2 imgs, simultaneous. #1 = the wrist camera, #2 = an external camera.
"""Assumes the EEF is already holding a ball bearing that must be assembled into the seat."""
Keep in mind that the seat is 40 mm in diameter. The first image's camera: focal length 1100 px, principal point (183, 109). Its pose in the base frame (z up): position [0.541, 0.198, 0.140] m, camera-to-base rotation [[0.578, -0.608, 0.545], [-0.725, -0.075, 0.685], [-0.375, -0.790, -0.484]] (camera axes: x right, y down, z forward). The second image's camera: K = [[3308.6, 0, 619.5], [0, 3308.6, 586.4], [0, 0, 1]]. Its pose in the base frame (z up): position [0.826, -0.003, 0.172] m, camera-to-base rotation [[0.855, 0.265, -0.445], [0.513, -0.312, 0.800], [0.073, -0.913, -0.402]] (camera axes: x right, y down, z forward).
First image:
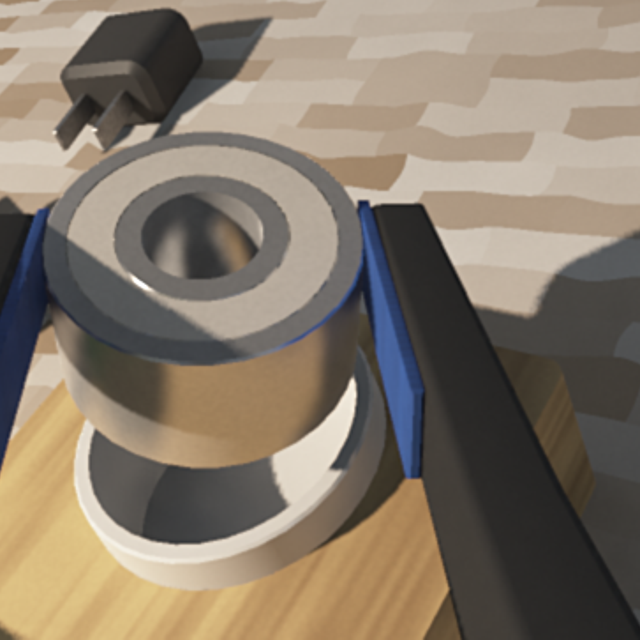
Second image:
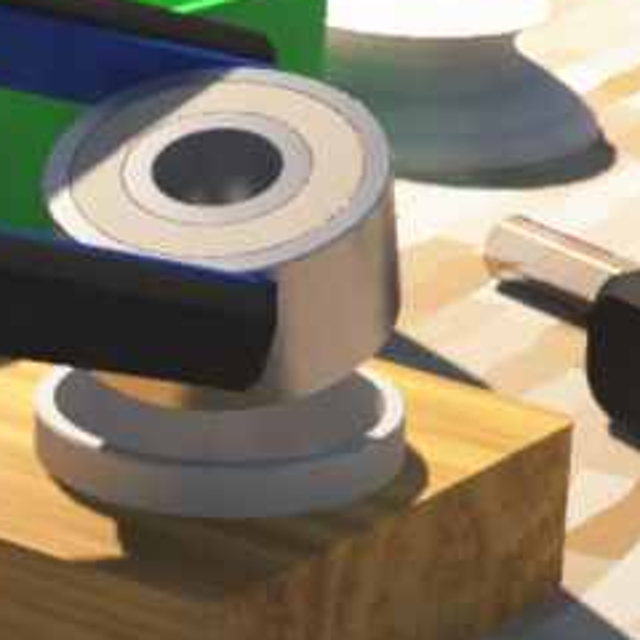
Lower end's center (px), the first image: (207, 337)
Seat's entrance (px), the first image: (218, 417)
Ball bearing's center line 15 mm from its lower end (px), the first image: (203, 259)
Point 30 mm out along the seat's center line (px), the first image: (132, 262)
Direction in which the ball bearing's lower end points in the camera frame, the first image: [0.05, 0.78, 0.63]
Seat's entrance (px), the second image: (221, 398)
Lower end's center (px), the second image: (233, 301)
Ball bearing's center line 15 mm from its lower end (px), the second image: (221, 198)
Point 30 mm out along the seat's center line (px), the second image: (227, 158)
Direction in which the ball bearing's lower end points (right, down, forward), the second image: [0.01, 0.72, 0.69]
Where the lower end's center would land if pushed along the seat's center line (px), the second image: (230, 410)
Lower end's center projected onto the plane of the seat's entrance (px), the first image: (243, 404)

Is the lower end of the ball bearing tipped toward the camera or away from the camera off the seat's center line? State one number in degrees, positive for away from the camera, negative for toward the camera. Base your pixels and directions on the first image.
13

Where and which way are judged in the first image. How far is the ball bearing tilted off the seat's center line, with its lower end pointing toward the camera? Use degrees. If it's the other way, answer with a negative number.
-13

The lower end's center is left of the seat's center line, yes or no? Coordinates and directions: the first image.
No

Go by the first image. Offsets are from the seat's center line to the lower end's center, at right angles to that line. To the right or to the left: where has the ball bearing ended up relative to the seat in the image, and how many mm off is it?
To the right, 3.9 mm

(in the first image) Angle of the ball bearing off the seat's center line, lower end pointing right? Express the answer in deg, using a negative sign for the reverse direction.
-15

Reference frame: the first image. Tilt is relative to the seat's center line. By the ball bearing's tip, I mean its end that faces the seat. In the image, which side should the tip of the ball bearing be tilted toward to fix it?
Right

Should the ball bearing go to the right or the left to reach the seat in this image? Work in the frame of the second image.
The left

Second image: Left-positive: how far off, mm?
-1.1 mm
